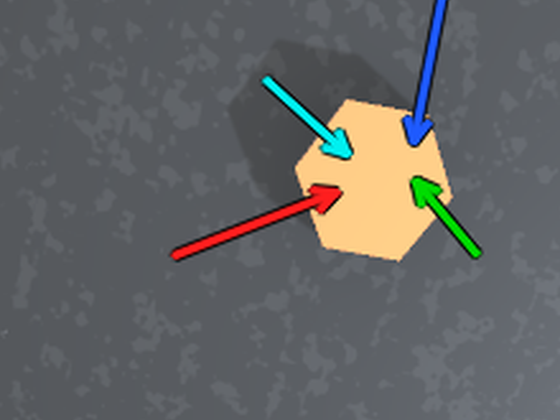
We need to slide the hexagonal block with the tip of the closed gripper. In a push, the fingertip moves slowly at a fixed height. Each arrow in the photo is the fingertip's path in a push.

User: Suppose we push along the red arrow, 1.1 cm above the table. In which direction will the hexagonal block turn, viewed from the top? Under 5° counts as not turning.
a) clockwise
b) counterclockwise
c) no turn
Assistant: c
